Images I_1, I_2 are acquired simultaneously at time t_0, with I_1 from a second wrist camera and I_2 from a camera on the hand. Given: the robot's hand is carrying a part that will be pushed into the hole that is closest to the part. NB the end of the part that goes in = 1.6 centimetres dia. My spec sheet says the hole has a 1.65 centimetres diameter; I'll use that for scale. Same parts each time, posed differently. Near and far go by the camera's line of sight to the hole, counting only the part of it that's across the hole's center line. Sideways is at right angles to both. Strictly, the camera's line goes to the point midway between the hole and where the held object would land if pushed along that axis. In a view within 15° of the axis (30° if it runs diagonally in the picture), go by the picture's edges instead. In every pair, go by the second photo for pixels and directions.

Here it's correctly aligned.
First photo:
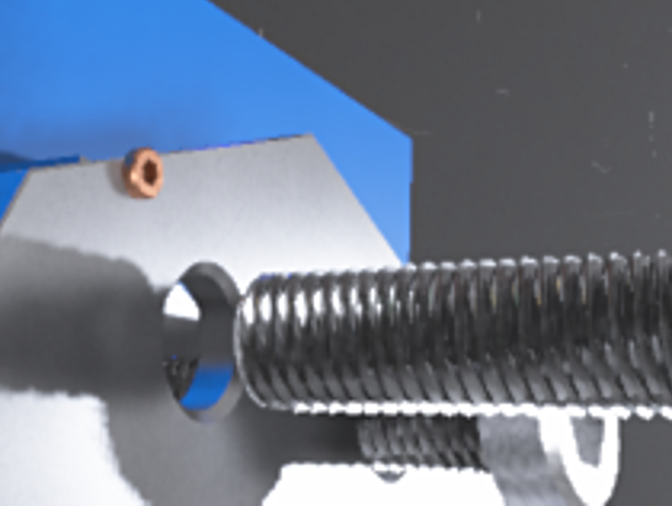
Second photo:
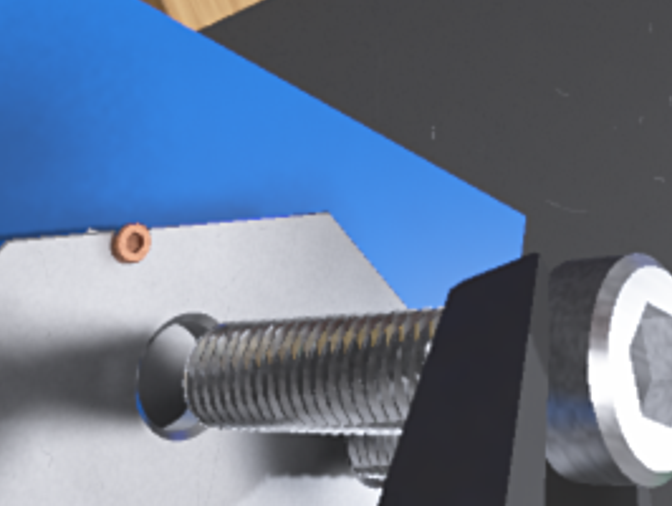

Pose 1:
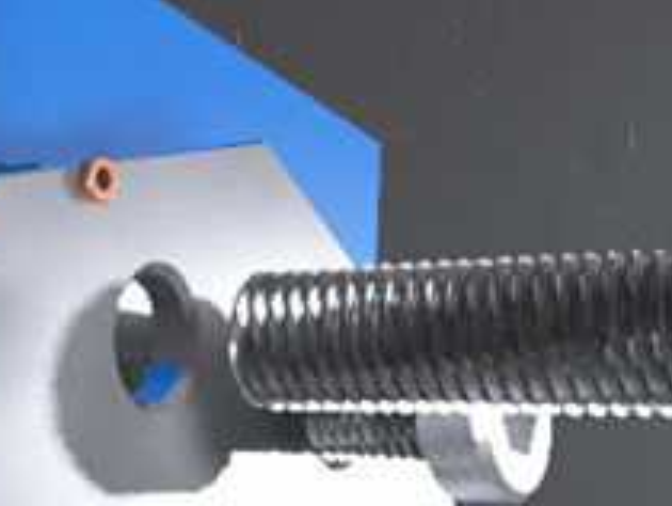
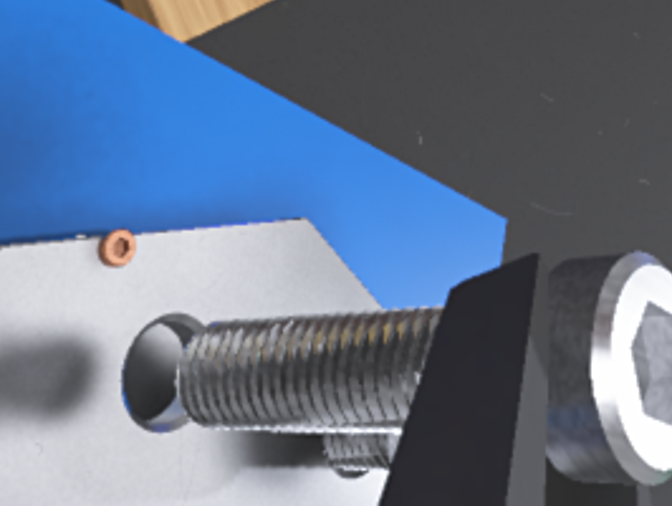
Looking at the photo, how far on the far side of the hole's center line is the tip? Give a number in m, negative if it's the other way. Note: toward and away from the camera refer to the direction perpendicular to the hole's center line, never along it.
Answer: -0.0069

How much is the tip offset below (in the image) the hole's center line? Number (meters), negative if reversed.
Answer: 0.0005

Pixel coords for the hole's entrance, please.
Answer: (170, 371)

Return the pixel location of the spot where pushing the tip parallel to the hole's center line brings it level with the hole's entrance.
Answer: (135, 375)

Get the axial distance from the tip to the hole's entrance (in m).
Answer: 0.0222

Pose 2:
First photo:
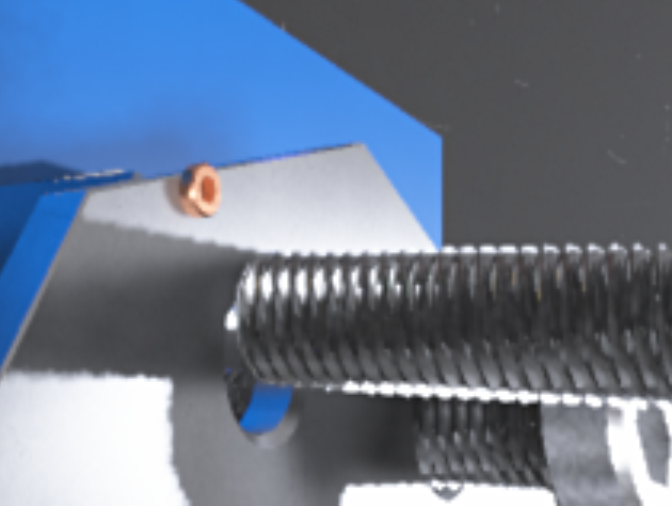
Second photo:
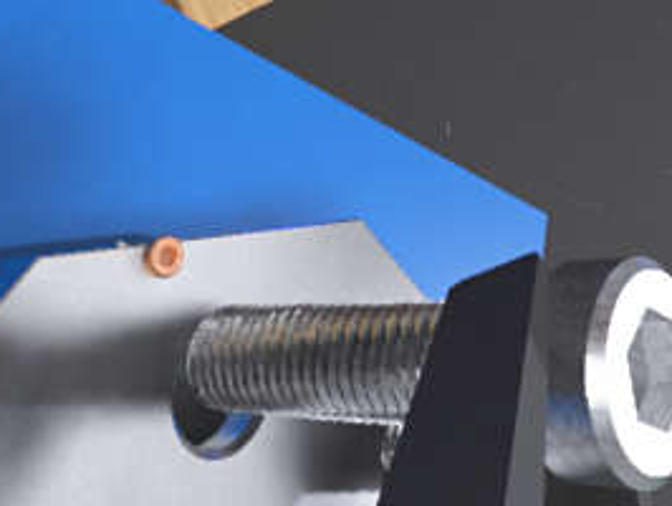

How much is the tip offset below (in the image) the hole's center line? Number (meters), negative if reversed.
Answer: -0.0052

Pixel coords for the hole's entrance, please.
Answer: (223, 391)

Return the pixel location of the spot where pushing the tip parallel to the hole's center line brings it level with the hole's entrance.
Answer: (225, 356)

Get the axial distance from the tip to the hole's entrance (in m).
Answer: 0.0004

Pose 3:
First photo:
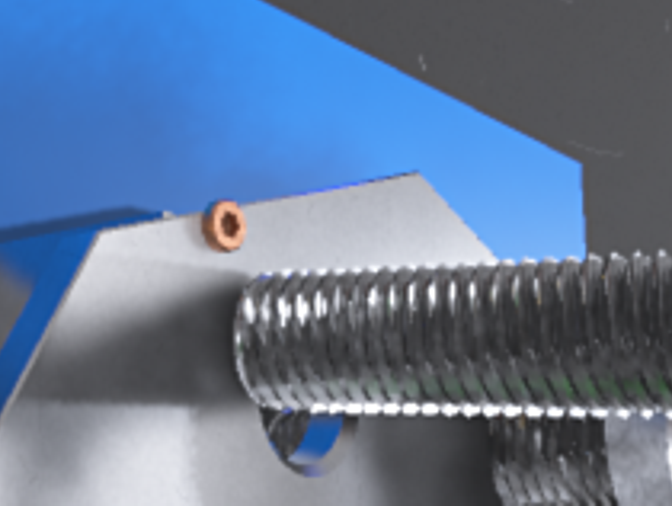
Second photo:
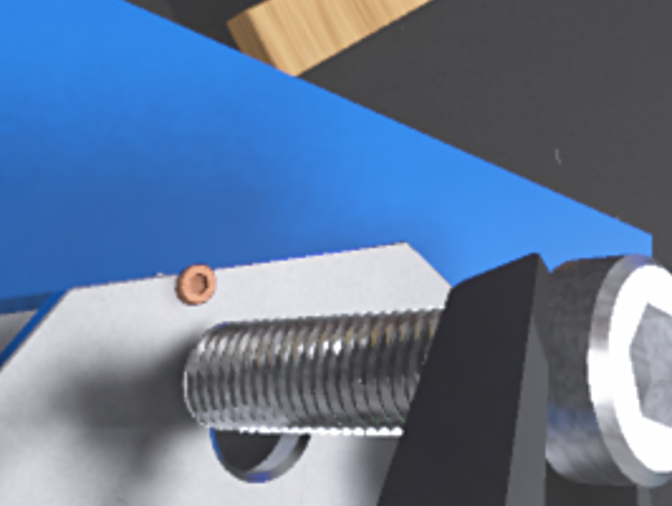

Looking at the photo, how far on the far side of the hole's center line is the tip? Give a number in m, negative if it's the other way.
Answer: -0.0084

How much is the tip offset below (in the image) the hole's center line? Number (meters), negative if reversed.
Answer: -0.0067

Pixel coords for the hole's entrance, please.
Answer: (264, 415)

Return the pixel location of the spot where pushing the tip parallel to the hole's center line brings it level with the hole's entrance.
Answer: (218, 374)

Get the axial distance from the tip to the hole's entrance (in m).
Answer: 0.0015
